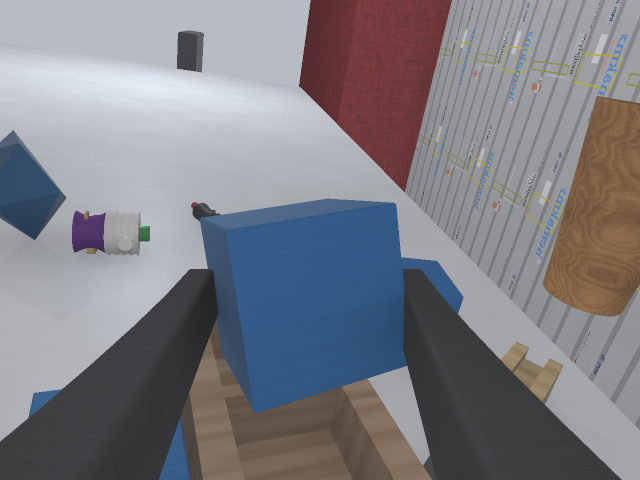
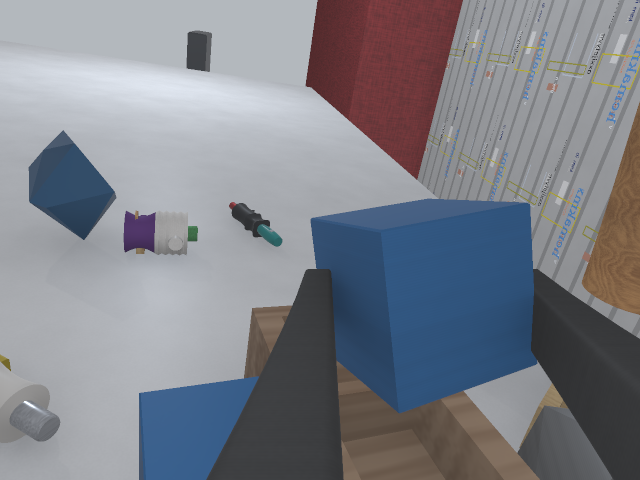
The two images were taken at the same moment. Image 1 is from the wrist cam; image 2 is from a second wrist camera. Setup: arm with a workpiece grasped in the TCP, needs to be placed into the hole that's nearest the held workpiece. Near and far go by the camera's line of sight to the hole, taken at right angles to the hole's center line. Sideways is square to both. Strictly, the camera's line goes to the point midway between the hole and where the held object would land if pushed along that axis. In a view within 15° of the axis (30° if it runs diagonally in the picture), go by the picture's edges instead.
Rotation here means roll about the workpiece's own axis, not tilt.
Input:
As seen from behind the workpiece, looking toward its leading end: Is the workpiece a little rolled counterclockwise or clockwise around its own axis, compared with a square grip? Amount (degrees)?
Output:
counterclockwise, 22°
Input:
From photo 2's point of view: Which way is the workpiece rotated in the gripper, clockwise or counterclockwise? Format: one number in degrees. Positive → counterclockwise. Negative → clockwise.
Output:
22
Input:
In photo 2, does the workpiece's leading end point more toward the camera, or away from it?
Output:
away
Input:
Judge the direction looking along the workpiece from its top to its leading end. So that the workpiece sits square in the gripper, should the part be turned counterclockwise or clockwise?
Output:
clockwise
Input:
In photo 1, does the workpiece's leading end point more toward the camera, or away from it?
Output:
away
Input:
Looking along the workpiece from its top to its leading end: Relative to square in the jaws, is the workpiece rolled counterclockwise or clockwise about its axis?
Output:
counterclockwise
